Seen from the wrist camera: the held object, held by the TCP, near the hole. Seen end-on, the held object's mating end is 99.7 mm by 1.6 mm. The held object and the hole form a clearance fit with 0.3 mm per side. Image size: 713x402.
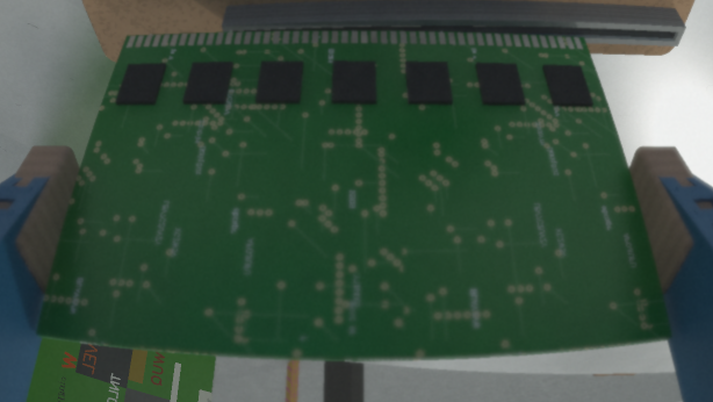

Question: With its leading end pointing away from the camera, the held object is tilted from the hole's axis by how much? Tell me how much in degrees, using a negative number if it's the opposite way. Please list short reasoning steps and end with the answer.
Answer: If it were straight, the held object would be seen about 40° from end-on
It's seen about 42° from end-on
Its tail end leans 42 - 40 = 2° further from the camera, so its leading end points nearer to the camera
So: -2
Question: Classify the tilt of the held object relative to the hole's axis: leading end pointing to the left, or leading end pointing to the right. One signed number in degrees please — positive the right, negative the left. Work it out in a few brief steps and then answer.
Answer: Leading end at (355, 32)
50 mm back along its center line: (354, 255)
If it were straight, that would be at (353, 250)
The difference has a component of 0.9 px to the left
At about 6.47 px/mm, that's 0.9 / 6.47 = 0.1 mm
Its tail end leans asin(0.1 / 50) = 0° that way
So: 0
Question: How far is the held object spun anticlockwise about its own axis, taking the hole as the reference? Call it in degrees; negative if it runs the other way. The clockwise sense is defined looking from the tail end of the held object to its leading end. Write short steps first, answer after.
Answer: Across its leading end, its midline runs from (138, 37) to (572, 38)
Matched to the hole, that would run from (140, 42) to (573, 33)
So it's rolled about 2° clockwise
So: -2
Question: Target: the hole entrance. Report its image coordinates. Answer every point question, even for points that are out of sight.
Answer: (467, 30)
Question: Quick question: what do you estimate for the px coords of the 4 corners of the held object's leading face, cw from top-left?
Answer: (137, 34), (573, 36), (571, 41), (139, 39)
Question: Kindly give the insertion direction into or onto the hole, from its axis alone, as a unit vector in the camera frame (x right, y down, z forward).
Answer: [0.01, -0.78, 0.63]
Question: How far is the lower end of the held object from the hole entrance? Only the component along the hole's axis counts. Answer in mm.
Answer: 1.2 mm
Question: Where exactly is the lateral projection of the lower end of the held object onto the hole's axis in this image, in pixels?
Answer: (468, 34)
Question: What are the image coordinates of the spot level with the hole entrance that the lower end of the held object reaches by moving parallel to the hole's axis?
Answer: (355, 29)
